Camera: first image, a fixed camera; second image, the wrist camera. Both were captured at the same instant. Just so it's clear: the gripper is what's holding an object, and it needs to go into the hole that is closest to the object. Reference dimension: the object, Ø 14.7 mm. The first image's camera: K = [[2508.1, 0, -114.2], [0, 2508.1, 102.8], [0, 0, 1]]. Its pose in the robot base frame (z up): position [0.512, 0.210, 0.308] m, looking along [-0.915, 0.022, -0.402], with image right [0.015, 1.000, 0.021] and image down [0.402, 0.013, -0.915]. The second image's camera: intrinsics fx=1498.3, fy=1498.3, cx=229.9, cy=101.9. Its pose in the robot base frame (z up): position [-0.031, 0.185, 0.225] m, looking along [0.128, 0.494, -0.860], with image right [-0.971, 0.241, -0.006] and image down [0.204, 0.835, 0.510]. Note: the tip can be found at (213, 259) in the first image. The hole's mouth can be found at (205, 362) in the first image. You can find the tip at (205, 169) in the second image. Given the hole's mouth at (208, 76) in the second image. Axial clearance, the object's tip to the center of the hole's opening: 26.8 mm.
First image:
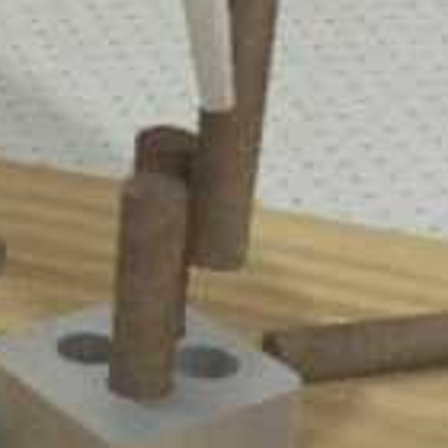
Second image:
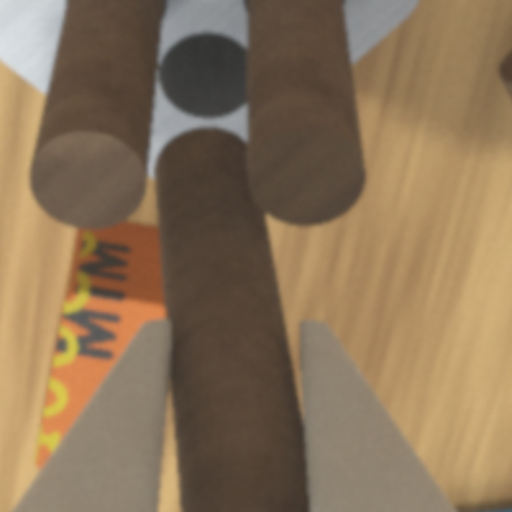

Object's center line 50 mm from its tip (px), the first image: (239, 51)
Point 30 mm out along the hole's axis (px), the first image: (214, 247)
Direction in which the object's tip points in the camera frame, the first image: [-0.07, 0.94, 0.32]
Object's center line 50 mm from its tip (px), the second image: (237, 420)
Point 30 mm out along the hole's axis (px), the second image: (204, 182)
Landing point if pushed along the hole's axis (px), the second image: (209, 76)
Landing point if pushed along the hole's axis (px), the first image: (205, 362)
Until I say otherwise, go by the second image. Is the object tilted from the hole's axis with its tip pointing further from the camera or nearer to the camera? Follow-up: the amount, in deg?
Nearer, 2°
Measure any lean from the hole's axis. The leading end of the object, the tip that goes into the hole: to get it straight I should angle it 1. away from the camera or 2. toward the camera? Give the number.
1
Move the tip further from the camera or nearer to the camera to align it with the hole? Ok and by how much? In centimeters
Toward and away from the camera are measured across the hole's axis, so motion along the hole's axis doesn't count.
0.00 cm
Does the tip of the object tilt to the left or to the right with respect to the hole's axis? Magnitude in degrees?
Left, 5°
